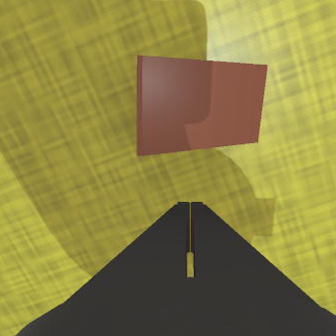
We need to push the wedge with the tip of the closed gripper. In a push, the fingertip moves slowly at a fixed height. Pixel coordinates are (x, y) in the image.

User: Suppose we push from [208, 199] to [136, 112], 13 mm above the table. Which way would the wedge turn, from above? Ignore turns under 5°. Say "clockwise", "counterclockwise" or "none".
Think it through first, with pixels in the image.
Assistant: In the image, it goes mostly up.
The center of mass is at [189, 103].
The push's line passes left of the center of mass.
Pushing up, left of the center of mass, turns it clockwise.
Answer: clockwise
